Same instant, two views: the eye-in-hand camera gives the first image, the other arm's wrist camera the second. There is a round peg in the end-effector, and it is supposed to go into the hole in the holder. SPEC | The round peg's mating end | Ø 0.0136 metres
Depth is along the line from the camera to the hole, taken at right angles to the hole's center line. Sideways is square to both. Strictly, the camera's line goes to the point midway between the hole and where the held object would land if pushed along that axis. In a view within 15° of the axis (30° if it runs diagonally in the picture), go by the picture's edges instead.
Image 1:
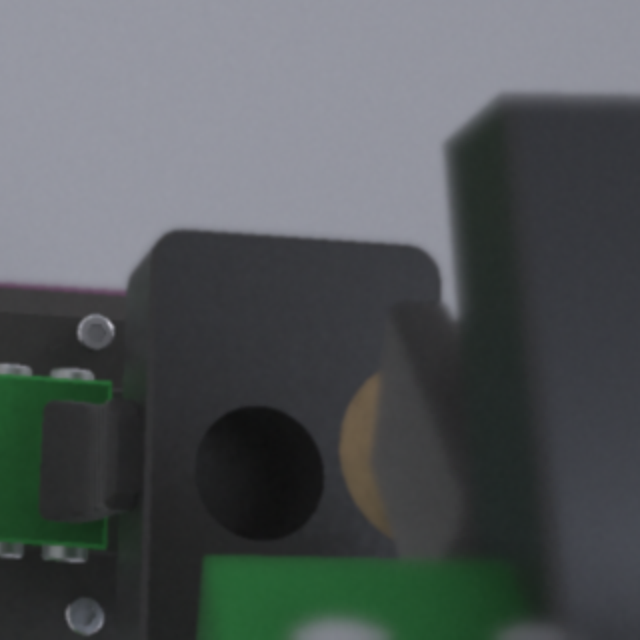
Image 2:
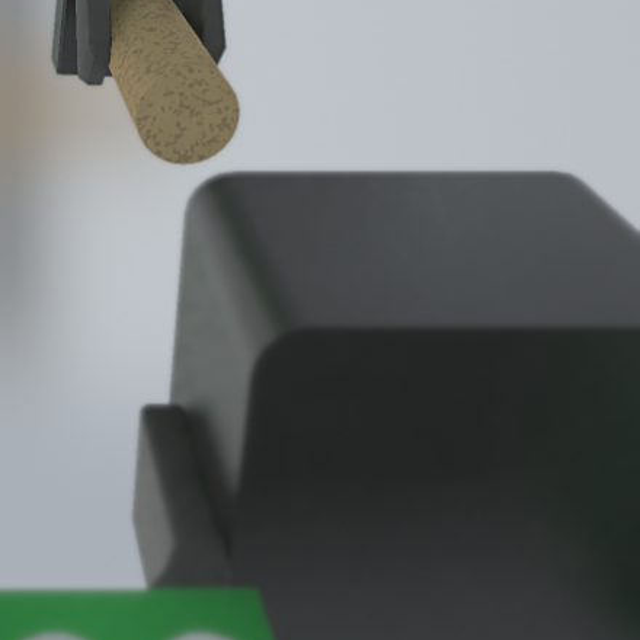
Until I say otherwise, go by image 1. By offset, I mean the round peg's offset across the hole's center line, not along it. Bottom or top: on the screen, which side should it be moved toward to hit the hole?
top

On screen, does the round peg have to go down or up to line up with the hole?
Up

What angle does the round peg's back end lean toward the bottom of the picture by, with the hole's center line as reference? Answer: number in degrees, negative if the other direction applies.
-1

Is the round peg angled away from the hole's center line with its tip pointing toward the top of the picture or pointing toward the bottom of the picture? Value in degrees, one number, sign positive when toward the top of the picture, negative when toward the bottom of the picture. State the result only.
-1

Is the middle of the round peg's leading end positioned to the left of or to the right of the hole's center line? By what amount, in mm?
Right, 0.7 mm

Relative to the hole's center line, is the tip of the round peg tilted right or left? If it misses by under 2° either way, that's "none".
none

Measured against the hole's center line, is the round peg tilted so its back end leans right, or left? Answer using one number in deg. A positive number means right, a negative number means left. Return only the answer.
-1

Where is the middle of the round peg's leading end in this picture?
x=434, y=454

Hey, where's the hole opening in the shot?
x=259, y=472

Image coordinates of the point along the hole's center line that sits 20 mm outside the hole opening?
x=297, y=465

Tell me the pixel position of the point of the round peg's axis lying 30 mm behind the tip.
x=569, y=420

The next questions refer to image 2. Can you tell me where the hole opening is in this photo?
x=310, y=403

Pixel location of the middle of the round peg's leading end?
x=187, y=116

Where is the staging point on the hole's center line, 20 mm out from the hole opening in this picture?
x=258, y=289

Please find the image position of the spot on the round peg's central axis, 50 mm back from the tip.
x=129, y=12

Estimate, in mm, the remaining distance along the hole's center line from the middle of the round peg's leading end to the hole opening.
64.8 mm

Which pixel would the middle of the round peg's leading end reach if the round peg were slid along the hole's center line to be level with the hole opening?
x=321, y=394

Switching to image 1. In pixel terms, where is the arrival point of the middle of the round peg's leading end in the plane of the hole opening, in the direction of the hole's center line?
x=266, y=482
